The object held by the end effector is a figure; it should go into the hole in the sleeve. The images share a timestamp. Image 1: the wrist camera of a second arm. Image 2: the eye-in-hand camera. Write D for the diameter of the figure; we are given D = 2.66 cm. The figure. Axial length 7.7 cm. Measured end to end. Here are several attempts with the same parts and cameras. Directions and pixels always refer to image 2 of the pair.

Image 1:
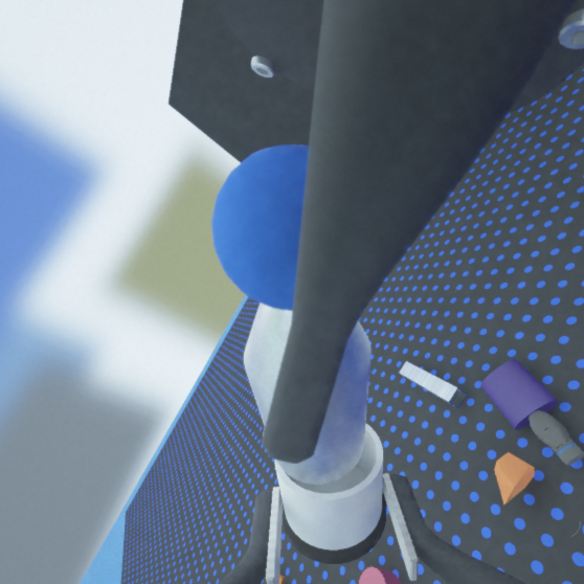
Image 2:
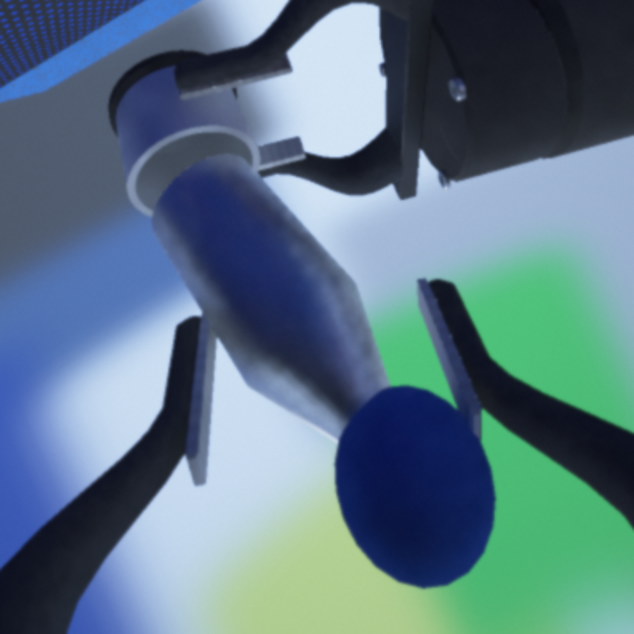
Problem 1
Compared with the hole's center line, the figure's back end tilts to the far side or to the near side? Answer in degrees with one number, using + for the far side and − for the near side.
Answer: -1
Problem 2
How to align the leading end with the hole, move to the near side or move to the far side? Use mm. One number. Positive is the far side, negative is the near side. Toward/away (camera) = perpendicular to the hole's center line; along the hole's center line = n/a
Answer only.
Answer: -2.6
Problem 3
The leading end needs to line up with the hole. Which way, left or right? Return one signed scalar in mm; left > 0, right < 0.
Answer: 0.0

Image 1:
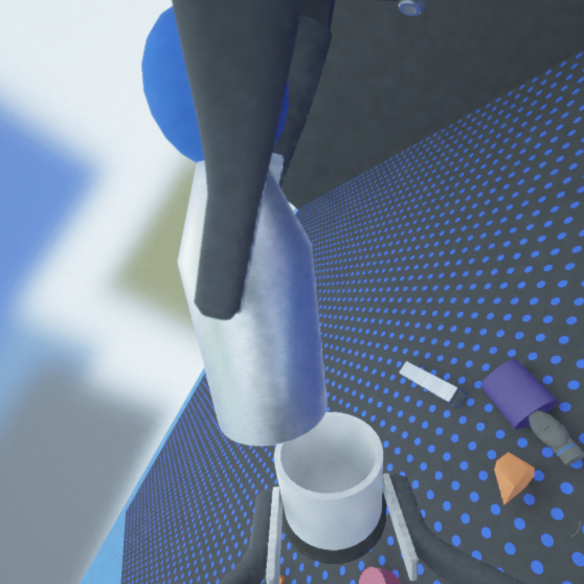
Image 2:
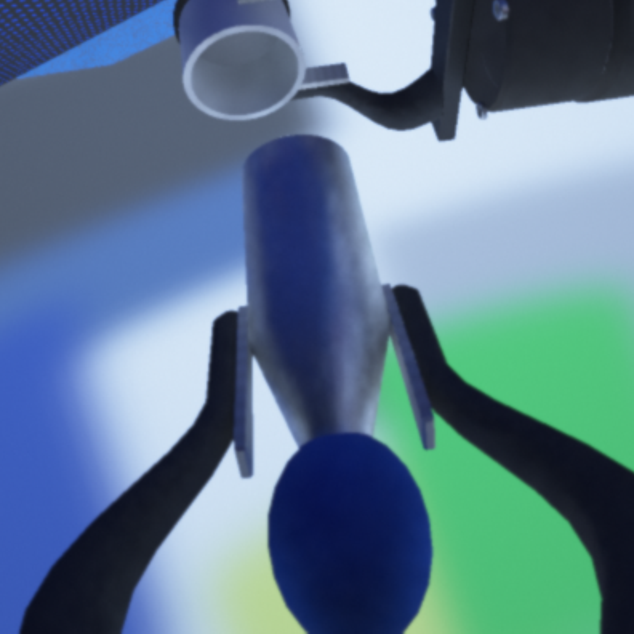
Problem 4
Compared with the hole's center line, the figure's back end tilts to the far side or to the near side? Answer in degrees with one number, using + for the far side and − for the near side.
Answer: 0
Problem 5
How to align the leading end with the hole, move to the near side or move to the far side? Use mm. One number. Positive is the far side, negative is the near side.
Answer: -12.8
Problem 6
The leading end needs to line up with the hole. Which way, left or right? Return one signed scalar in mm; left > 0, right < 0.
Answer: 6.2

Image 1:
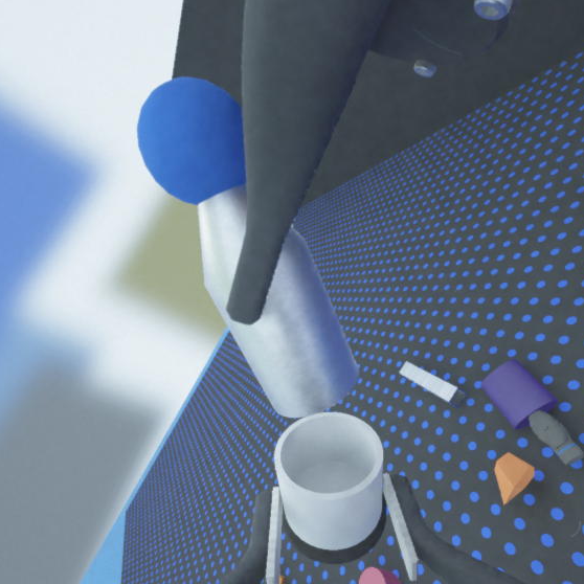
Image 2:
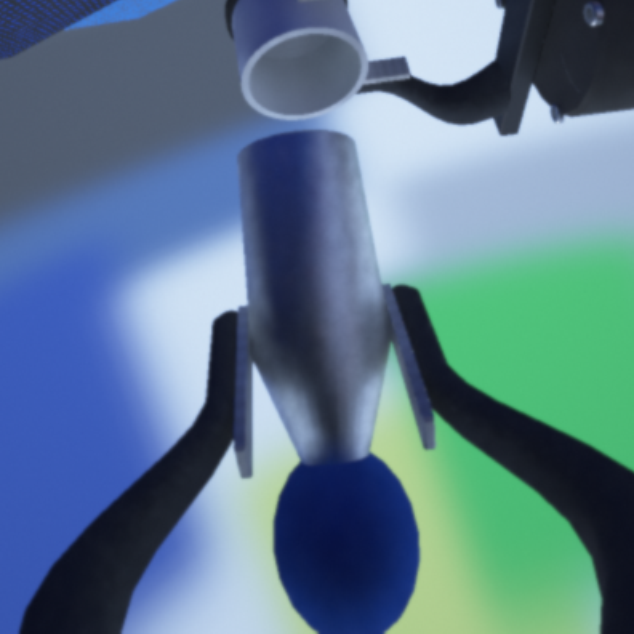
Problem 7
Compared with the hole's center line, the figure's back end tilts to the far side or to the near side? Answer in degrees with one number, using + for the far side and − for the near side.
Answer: 17
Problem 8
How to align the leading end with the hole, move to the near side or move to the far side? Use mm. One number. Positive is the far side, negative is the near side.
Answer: -1.6
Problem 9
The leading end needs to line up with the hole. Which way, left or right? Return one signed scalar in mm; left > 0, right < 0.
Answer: -6.5

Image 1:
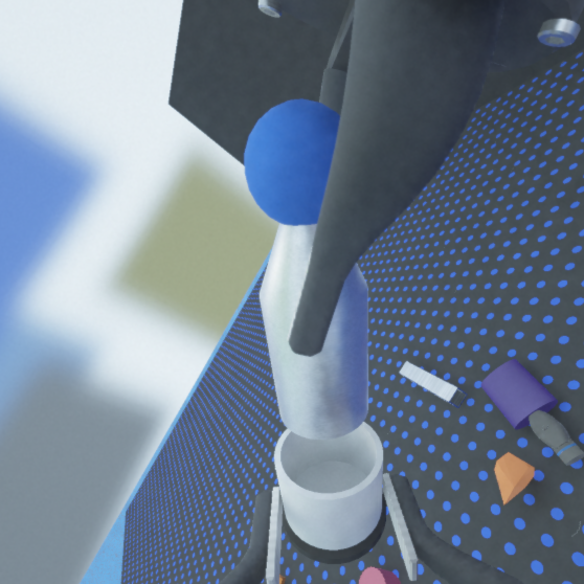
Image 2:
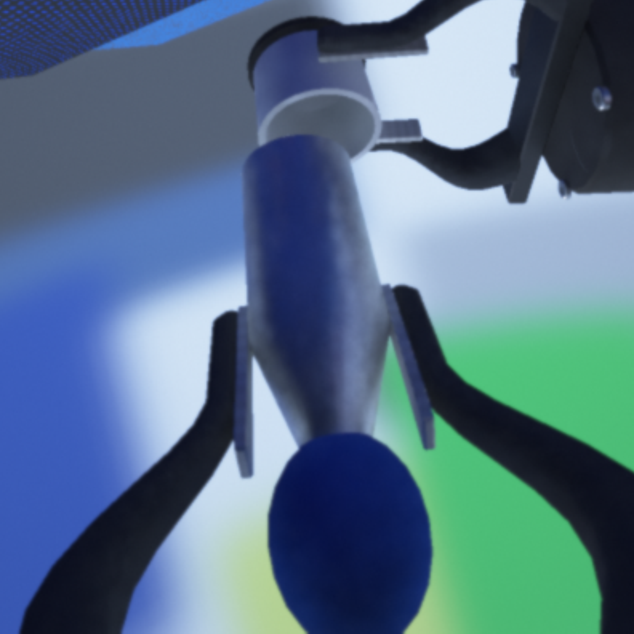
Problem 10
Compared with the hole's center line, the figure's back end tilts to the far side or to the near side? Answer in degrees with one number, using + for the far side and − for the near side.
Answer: 0
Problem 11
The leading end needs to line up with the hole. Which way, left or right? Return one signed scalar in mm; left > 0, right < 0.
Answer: -7.5
